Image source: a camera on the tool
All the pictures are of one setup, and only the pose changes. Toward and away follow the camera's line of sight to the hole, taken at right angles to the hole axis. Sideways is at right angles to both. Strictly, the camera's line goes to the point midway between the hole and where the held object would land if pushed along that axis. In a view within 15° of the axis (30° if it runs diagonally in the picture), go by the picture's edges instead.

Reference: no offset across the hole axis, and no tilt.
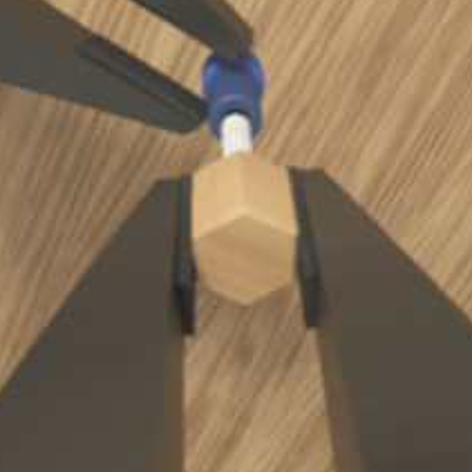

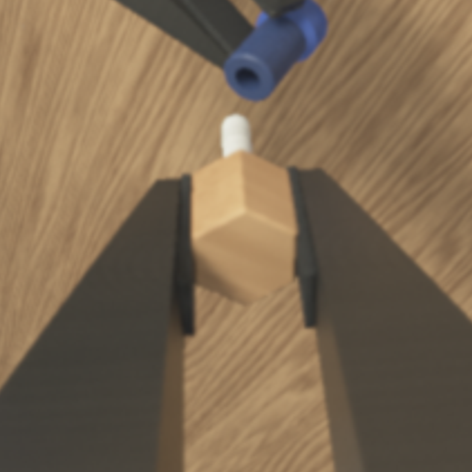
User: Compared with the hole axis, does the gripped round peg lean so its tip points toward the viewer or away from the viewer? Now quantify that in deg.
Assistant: away, 26.7°

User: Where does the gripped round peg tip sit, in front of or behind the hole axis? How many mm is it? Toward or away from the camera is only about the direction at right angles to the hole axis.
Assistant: behind, 5 mm
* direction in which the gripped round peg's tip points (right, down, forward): [-0.03, -0.61, 0.79]

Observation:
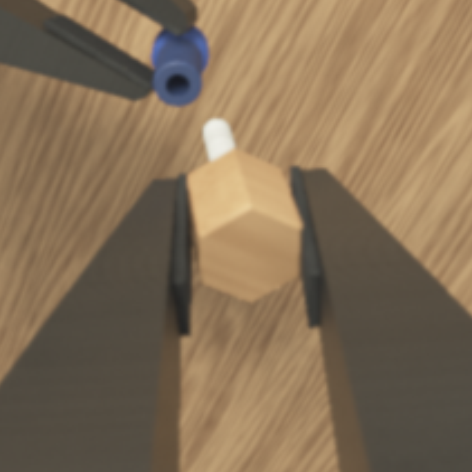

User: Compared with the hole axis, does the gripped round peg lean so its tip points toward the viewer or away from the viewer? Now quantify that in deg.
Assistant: away, 1.1°

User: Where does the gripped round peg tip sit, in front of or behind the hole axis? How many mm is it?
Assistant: in front, 1 mm
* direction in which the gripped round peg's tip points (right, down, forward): [-0.13, -0.58, 0.80]

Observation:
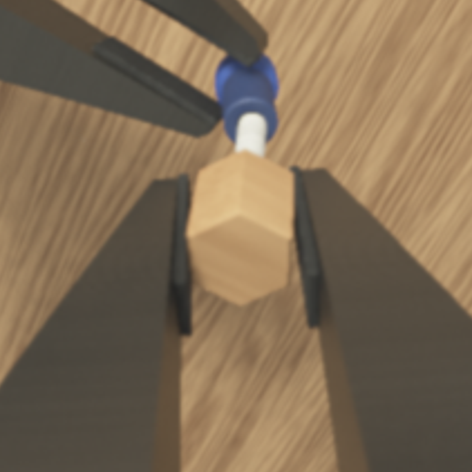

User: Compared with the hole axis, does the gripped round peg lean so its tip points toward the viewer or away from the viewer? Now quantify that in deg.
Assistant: toward, 0.2°

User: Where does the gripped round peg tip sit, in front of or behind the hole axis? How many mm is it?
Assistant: in front, 1 mm
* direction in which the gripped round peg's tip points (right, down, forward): [0.06, -0.61, 0.79]

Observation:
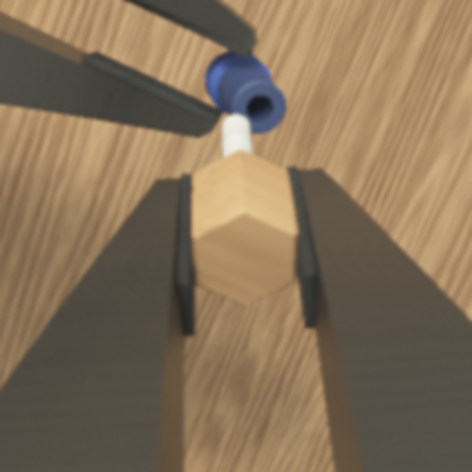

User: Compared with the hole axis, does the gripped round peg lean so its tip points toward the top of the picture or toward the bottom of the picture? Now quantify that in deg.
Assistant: up, 9.0°

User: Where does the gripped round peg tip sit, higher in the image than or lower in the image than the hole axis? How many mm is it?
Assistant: lower, 3 mm
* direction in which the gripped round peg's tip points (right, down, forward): [-0.03, -0.61, 0.79]

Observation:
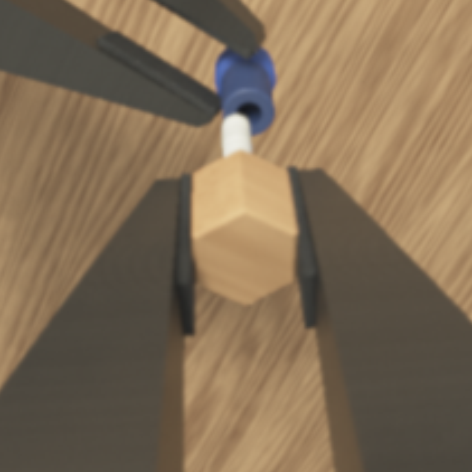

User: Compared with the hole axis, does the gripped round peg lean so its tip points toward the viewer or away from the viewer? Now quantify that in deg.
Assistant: 0.0°

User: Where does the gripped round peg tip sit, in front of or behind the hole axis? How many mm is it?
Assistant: in front, 2 mm
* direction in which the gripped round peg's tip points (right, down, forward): [-0.03, -0.61, 0.79]

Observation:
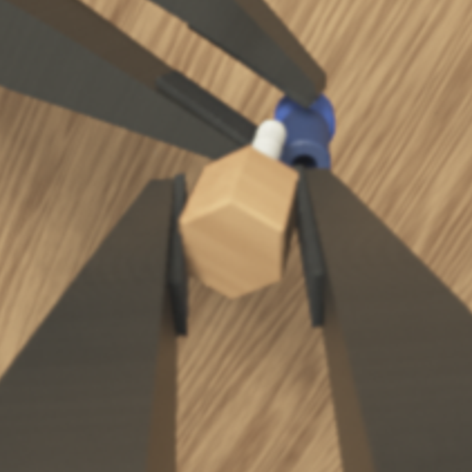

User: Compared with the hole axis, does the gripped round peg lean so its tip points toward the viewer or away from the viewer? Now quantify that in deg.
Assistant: away, 2.5°

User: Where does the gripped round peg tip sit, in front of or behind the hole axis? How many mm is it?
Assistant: in front, 9 mm
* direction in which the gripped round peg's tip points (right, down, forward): [0.17, -0.56, 0.81]
